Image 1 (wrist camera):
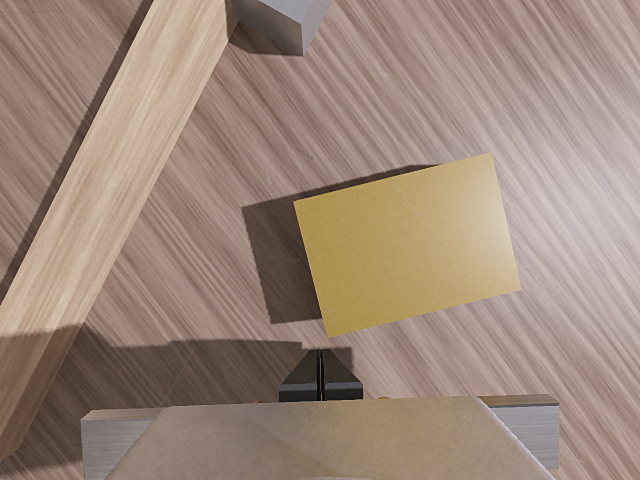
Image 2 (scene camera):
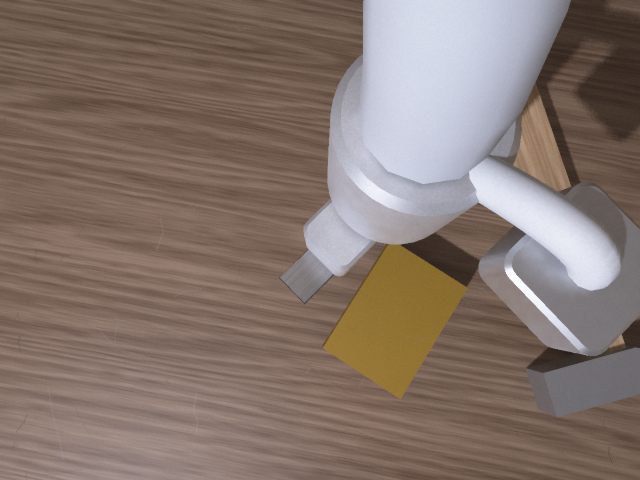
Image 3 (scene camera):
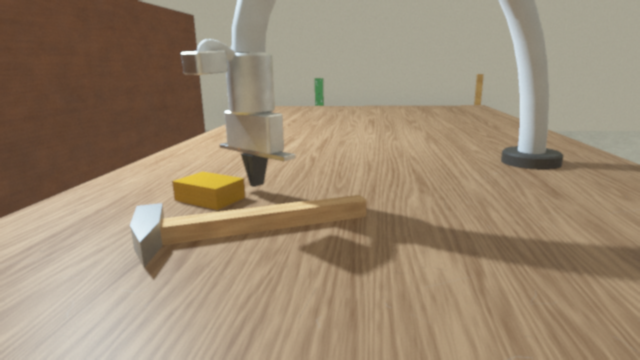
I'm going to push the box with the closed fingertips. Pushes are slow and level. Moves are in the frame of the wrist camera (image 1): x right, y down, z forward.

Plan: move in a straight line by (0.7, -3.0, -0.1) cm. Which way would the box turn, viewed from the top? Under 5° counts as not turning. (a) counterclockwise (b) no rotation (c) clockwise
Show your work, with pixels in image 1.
The push goes from (320, 369) to (338, 295).
In image 1, it goes mostly up.
The center of mass is at (400, 243).
The push's line passes left of the center of mass.
Pushing up, left of the center of mass, turns it clockwise.
Answer: c

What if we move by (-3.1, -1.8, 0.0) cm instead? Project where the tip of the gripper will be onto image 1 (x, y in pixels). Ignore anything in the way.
(243, 324)

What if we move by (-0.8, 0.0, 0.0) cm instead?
(299, 369)

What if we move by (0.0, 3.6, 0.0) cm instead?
(320, 457)
